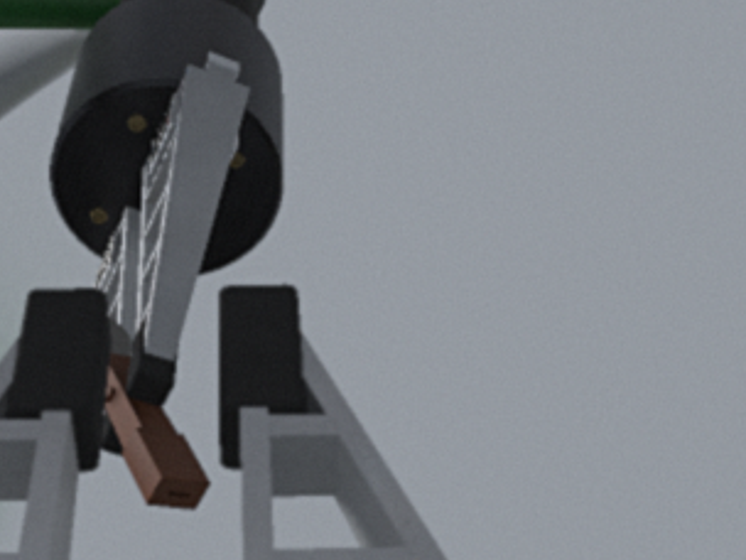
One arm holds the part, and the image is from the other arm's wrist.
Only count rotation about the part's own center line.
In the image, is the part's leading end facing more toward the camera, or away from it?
Toward
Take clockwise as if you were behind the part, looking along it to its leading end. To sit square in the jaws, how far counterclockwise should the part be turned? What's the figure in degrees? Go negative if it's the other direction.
-8.6
